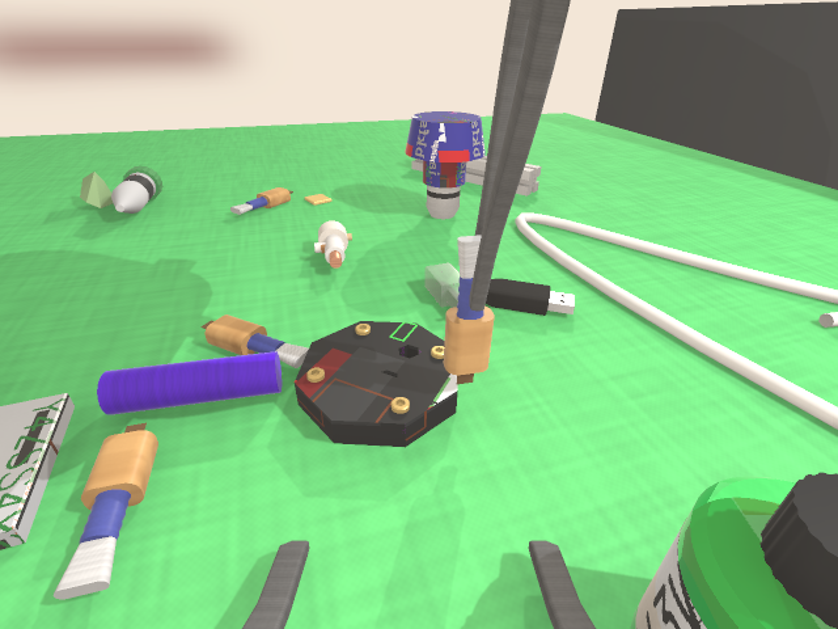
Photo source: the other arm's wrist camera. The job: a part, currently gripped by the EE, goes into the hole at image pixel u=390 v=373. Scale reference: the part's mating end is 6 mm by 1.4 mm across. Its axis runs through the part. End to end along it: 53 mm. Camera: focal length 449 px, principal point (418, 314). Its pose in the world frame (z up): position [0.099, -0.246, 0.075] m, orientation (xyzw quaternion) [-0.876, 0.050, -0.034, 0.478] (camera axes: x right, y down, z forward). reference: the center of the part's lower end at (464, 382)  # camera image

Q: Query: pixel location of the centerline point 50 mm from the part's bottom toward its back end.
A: (476, 248)

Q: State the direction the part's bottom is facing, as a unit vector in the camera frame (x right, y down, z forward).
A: [-0.01, 0.85, 0.53]

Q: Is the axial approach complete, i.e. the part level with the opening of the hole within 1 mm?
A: No

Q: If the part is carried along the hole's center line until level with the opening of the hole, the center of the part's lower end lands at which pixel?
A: (463, 388)

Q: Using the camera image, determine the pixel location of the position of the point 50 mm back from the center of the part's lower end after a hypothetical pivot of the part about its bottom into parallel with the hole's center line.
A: (475, 249)

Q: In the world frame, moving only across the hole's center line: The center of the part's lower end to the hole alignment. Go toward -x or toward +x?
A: -x

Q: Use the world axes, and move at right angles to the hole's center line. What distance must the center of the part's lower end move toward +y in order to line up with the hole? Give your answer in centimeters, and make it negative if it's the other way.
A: 1.07

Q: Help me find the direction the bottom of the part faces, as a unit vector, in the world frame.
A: [0.00, -0.01, -1.00]

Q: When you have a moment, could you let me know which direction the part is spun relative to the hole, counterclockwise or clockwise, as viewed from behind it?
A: Counterclockwise

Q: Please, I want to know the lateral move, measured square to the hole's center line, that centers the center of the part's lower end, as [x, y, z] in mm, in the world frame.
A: [-24.9, 10.7, 0.0]

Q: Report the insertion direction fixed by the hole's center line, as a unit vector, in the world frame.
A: [0.00, 0.00, -1.00]

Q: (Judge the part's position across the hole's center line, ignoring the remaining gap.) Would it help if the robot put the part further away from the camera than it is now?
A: Yes

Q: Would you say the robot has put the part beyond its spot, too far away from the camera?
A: No

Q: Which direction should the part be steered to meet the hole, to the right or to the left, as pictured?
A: It should be steered to the left.

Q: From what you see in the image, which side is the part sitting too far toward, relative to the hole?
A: The right
